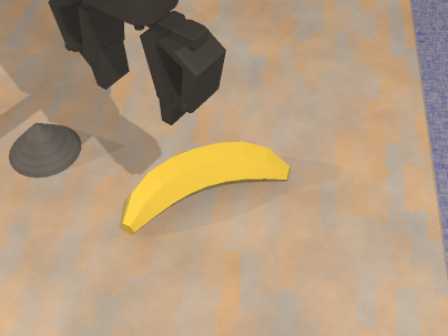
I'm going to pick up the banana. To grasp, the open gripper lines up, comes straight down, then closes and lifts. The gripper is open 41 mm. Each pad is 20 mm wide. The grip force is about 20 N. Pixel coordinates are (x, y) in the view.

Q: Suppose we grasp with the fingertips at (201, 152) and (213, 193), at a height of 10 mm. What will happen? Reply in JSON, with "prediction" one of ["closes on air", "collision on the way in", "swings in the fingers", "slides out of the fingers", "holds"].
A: {"prediction": "holds"}
